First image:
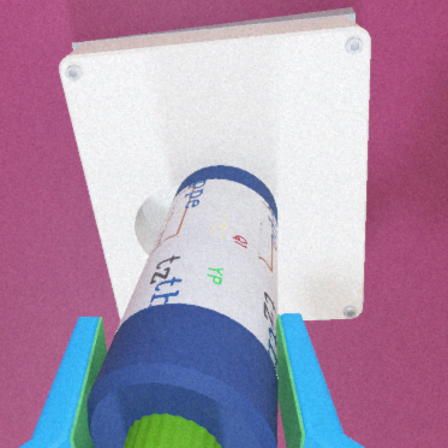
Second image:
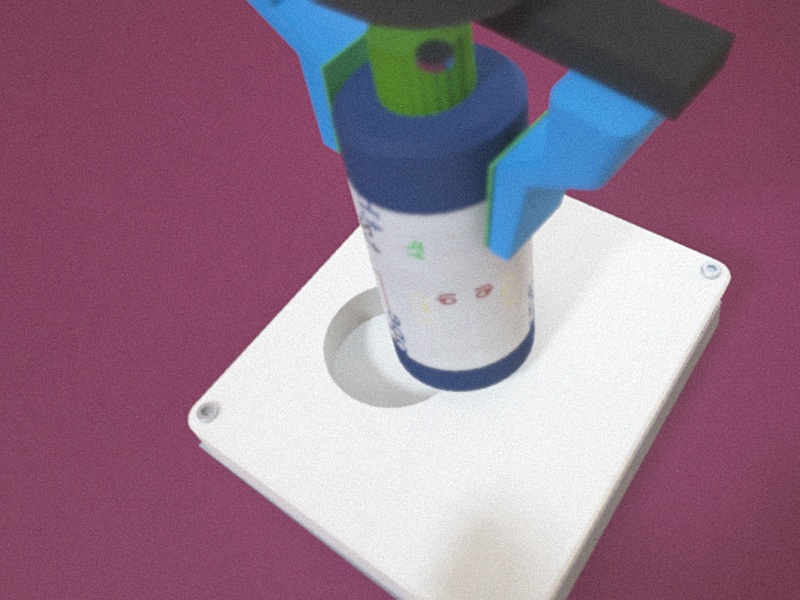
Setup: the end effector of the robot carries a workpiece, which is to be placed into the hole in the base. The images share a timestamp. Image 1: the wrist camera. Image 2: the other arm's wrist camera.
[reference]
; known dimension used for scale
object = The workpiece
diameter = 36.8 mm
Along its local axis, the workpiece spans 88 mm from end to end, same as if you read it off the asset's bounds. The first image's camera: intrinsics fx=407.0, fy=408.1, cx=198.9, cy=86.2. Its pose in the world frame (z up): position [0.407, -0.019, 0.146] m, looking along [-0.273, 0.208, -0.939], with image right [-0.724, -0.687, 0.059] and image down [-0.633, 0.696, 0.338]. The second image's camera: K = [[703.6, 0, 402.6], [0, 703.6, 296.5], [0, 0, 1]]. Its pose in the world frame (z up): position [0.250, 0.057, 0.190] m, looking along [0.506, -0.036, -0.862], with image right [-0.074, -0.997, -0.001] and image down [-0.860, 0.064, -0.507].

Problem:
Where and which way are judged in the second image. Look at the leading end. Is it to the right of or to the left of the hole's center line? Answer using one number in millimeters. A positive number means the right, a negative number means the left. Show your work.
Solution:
Leading end at (464, 337), hole at (394, 342)
Gap along the axis ≈ 2.4 mm
Pushed straight in, it lands at (464, 342)
Its miss has a component of 69.3 px to the right
Scale that way ≈ 3.74 px/mm
Offset = 69.3 / 3.74 = 18.5 mm
Answer: 18.5

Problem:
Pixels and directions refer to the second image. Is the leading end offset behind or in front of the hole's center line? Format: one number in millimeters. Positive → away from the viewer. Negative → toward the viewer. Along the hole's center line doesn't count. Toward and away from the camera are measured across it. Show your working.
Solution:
The second image: leading end at (464, 337), hole at (394, 342)
The first image: leading end at (225, 208), hole at (185, 229)
Let g be the gap along the axis, d the offset away from the second image's camera, and s the offset to the right in the second image
s ≈ 18.6 mm
In the second image it looks -2.4 mm out along the axis: 0.52 g + 0.85 d - 0.08 s = -2.4
In the first image it looks -8.7 mm out along the axis: 0.64 g - 0.46 d - 0.61 s = -8.7
Solving: g = 2.3 mm, d = -2.5 mm
Answer: -2.5

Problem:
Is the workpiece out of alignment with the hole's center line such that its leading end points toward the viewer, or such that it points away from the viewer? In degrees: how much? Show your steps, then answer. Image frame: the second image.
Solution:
Leading end at (464, 337)
50 mm back along its center line: (442, 192)
If it were straight, that would be at (459, 212)
The difference has a component of 23.2 px away from the viewer
At about 3.63 px/mm, that's 23.2 / 3.63 = 6.4 mm
Its back end leans asin(6.4 / 50) = 7° that way, so its leading end points toward the viewer
Answer: Toward, 7 degrees

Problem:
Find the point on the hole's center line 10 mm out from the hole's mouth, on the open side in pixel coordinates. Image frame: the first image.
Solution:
(183, 249)

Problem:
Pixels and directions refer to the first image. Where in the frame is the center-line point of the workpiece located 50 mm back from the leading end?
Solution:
(200, 329)

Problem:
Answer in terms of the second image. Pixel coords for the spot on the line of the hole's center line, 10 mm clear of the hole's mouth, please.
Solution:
(390, 322)

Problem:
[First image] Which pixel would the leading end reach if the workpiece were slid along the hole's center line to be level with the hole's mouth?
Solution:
(225, 204)

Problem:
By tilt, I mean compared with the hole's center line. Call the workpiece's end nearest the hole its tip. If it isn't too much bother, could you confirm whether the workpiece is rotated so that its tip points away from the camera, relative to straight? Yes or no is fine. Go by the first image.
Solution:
Yes

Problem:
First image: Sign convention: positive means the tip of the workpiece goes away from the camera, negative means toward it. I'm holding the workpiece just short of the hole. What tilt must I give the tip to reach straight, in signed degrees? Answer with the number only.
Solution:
-2
